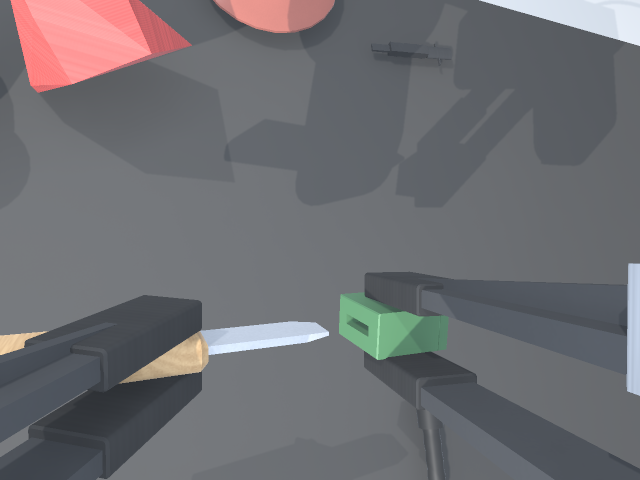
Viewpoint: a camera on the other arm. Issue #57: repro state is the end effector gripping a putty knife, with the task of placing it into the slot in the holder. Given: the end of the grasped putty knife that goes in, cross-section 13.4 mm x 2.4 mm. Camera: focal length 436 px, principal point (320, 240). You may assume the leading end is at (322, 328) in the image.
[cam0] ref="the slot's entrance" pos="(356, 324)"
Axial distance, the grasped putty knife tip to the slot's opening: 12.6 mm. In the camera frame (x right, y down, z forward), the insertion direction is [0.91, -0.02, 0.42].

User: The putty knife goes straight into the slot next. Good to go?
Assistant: Yes. It's lined up and straight, so guide it straight in.
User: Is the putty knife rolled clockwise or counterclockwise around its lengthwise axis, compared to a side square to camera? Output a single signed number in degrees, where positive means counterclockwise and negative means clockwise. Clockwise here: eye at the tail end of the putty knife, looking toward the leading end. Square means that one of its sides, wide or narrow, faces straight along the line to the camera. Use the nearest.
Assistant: -20.2
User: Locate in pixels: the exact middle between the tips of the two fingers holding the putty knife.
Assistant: (172, 343)
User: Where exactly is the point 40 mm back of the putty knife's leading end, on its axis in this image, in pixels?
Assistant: (190, 343)
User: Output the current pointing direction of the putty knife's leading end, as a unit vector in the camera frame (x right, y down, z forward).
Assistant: [0.91, -0.02, 0.42]
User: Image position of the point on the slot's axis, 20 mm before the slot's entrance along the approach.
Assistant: (300, 331)
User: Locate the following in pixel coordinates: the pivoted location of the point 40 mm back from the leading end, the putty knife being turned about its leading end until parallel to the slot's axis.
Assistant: (190, 343)
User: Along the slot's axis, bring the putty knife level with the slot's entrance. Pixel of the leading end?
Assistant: (356, 324)
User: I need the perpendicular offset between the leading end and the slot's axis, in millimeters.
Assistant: 0 mm
